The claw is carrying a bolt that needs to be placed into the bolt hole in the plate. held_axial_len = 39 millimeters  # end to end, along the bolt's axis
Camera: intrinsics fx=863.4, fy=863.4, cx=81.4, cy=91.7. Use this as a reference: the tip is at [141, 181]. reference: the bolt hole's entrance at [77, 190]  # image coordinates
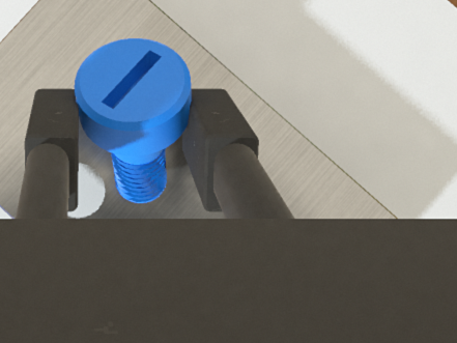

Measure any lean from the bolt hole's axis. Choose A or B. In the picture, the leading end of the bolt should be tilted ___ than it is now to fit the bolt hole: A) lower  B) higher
B
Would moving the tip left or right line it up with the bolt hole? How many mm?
left, 14.7 mm
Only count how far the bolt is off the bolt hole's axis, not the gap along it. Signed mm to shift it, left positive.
14.7 mm
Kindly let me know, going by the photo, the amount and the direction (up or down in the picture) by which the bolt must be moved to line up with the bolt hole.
Down, 2.1 mm
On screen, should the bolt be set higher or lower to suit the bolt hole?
lower
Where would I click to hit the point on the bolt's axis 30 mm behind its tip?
[134, 105]
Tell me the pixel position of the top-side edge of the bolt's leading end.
[141, 160]
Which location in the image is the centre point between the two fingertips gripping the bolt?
[130, 121]
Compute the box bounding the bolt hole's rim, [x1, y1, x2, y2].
[50, 163, 104, 217]
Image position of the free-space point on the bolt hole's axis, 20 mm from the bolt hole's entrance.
[75, 192]
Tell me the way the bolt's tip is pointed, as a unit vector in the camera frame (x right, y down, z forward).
[0.10, 0.60, 0.79]
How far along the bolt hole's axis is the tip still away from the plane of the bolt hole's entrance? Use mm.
Unclear when looking along the axis: about 0 to 12 mm. A look from the side would settle it.
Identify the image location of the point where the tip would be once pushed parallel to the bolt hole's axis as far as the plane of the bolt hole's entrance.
[140, 181]
